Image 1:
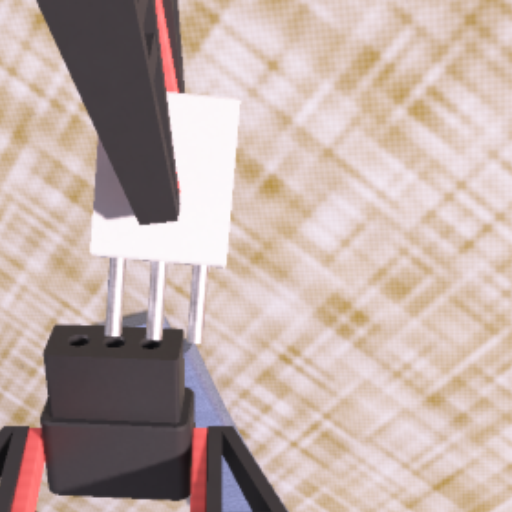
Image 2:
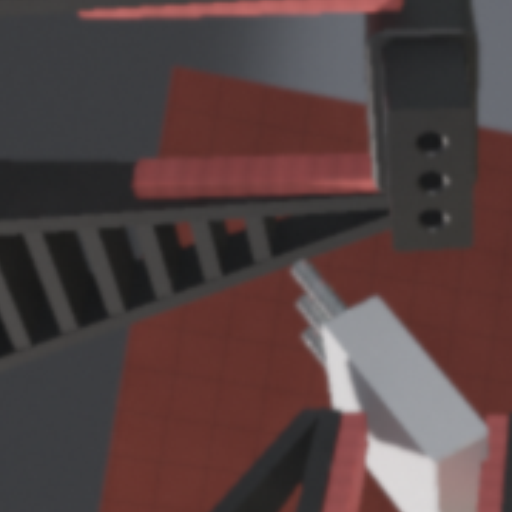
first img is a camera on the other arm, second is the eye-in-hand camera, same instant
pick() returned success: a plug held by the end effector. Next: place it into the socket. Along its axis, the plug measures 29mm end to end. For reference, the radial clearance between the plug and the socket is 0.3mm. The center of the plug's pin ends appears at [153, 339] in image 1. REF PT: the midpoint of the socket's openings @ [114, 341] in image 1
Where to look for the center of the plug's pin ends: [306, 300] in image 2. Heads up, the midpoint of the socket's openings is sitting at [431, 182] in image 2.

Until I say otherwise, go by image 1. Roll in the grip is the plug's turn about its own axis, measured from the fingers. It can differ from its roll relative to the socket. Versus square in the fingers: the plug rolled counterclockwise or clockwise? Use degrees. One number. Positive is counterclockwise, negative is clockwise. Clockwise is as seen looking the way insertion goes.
-2
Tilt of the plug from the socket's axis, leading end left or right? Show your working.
Leading end at [153, 339]
20 mm back along its center line: [166, 173]
If it were straight, that would be at [147, 183]
The difference has a component of 21.7 px right
At about 8.62 px/mm, that's 21.7 / 8.62 = 2.5 mm
Its rear end leans asin(2.5 / 20) = 7° that way, so its leading end points left
Answer: left
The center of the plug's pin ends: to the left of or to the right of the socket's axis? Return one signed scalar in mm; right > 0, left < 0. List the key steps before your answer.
Leading end at [153, 339], socket at [114, 341]
Gap along the axis ≈ 8.6 mm
Pushed straight in, it lands at [155, 397]
Its miss has a component of 38.2 px right
Scale that way ≈ 7.46 px/mm
Offset = 38.2 / 7.46 = 5.1 mm
Answer: 5.1
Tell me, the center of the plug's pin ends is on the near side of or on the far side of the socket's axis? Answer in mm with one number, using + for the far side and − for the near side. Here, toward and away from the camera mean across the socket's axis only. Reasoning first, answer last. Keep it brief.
Image 1: leading end at [153, 339], socket at [114, 341]
Image 2: leading end at [306, 300], socket at [431, 182]
Let g be the gap along the axis, d the offset away from image 1's camera, and s the offset to the right in image 1
s ≈ 5.1 mm
In image 1 it looks 0.0 mm out along the axis: 0.86 g + 0.51 d - 0.01 s = 0.0
In image 2 it looks -14.0 mm across the axis (right is positive): 1.0 d + 0.09 s = -14.0
Solving: g = 8.6 mm, d = -14.5 mm
Answer: -14.5
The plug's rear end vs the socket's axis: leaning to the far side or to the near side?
far side
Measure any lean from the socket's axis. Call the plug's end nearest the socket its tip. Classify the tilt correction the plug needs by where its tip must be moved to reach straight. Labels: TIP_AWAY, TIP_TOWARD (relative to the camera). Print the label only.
TIP_AWAY
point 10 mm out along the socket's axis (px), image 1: [110, 277]
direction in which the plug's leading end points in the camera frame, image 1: [-0.09, 0.99, 0.14]
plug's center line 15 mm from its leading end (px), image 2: [384, 398]
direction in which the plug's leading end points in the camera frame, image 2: [-0.59, -0.68, 0.44]
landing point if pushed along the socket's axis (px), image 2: [304, 242]
